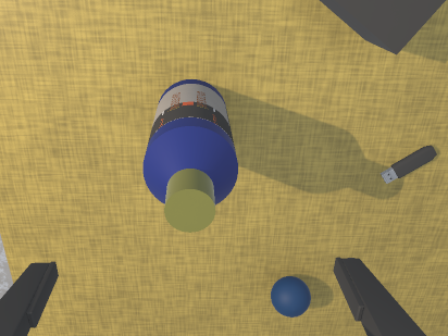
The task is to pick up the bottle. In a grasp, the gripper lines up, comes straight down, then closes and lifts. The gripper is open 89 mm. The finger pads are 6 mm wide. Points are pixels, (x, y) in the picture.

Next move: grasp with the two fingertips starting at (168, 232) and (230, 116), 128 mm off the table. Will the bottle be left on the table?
No
